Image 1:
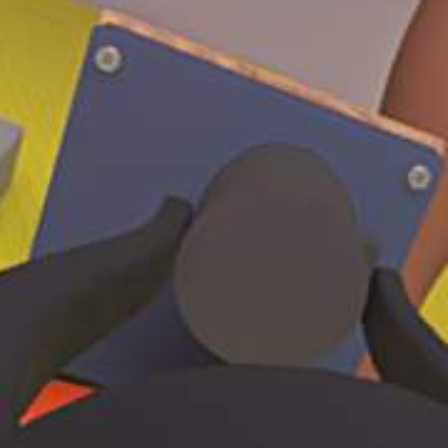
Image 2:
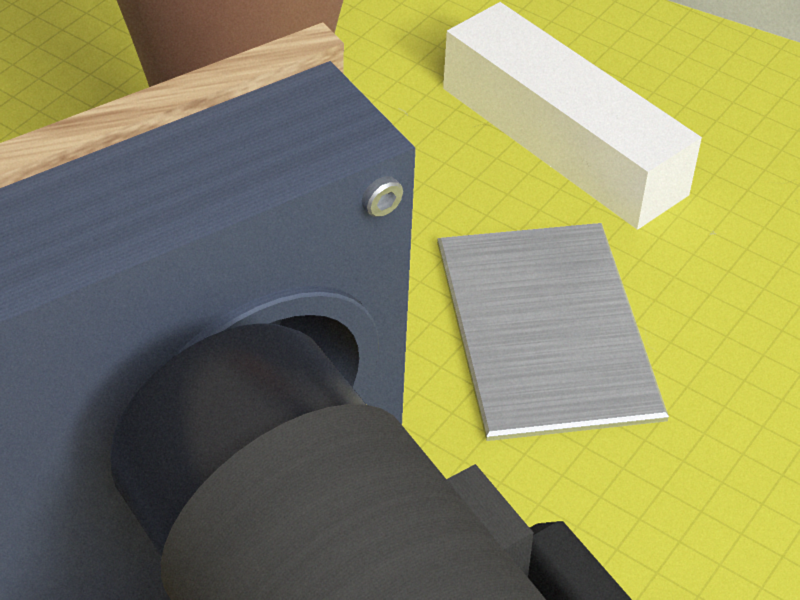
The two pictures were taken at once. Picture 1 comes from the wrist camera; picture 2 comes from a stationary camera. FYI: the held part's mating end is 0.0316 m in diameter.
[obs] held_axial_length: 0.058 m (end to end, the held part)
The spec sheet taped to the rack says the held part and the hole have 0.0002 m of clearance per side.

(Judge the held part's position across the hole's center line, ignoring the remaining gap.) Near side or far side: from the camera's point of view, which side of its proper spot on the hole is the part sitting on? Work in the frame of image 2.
Near side
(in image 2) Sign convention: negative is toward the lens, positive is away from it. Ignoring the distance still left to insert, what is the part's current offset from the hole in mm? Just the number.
-14.7
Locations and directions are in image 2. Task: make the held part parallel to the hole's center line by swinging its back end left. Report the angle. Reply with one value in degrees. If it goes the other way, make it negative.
0
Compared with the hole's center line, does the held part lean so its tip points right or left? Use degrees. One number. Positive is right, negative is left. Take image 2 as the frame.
0
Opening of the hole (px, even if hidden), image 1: [301, 258]
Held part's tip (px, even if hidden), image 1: [278, 207]
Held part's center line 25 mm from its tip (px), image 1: [275, 235]
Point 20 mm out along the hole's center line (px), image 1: [302, 283]
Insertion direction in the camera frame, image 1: [-0.04, -0.37, 0.93]
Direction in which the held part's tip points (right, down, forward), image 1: [-0.03, -0.37, 0.93]
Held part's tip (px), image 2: [216, 413]
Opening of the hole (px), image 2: [262, 404]
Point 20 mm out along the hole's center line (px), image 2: [338, 503]
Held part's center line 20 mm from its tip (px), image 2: [295, 521]
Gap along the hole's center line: 6.8 mm
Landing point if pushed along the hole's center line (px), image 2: [191, 379]
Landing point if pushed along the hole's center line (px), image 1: [278, 200]
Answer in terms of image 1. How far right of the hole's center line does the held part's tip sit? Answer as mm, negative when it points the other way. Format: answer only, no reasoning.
-5.9
